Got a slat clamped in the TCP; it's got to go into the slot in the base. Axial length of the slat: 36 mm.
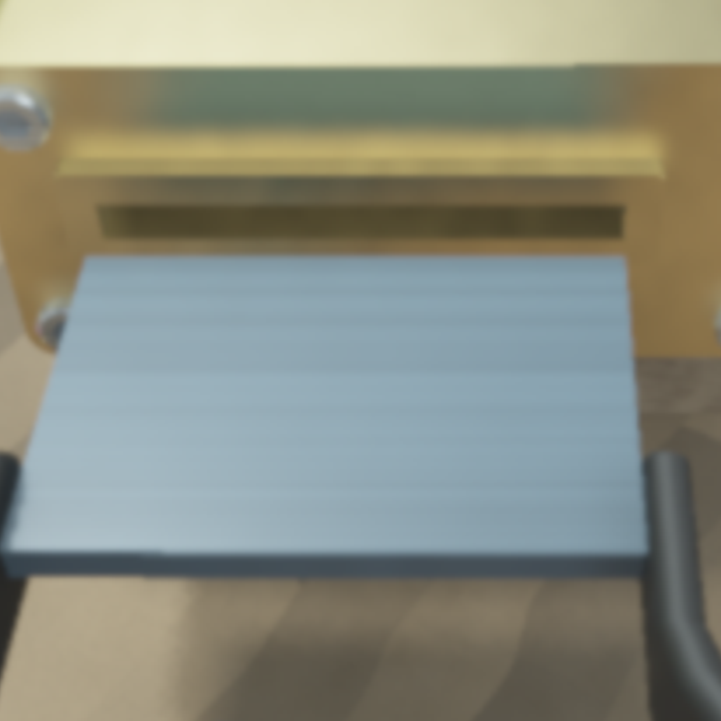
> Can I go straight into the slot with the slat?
Yes. It's lined up and straight, so push it straight in.
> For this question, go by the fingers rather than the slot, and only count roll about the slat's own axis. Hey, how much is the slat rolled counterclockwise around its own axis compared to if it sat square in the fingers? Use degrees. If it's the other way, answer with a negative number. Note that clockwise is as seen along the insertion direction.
0
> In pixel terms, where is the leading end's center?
(356, 269)
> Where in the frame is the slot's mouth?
(361, 222)
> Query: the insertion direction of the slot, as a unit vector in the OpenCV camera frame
[0.01, -0.68, 0.73]
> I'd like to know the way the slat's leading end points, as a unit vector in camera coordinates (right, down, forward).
[0.01, -0.68, 0.73]
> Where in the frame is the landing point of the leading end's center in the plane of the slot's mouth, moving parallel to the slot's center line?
(361, 222)
